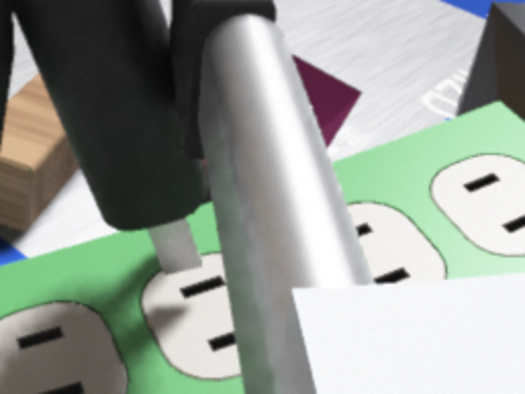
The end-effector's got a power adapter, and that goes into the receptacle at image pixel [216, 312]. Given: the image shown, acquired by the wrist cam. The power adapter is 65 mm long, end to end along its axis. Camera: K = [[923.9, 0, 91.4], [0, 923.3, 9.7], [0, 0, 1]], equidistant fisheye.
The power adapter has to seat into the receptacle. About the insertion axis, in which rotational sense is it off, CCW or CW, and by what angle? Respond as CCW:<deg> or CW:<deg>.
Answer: CW:16

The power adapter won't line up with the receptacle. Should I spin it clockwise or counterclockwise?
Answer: Spin it 16° counterclockwise.

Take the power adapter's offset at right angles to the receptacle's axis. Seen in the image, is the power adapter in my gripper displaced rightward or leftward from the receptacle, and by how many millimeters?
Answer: Leftward, 4.8 mm

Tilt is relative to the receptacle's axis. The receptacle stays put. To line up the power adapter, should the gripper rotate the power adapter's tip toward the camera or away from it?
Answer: Rotate the tip 3° toward the camera.

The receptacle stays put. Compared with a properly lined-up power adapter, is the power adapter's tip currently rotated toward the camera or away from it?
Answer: The tip is rotated 3° away from the camera.

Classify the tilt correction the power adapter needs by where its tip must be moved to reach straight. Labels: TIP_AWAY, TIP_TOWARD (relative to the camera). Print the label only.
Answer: TIP_TOWARD

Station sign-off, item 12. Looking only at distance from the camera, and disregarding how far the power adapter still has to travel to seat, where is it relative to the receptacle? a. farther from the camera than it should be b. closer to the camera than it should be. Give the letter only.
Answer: a

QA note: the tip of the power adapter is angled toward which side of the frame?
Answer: Right

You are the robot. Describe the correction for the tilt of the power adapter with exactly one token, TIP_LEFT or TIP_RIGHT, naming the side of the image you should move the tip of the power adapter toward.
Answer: TIP_LEFT

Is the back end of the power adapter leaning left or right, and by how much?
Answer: Left, 10°
